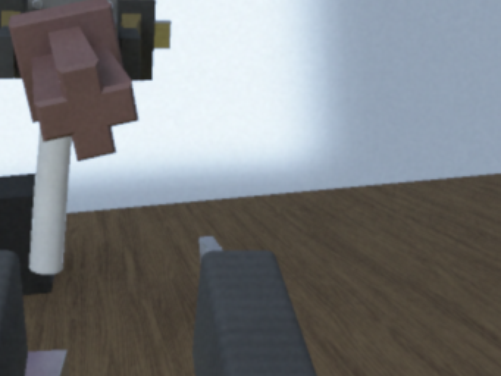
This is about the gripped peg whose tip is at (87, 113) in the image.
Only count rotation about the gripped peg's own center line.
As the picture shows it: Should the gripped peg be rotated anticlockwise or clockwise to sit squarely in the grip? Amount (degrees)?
clockwise, 12°
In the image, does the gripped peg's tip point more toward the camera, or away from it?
toward
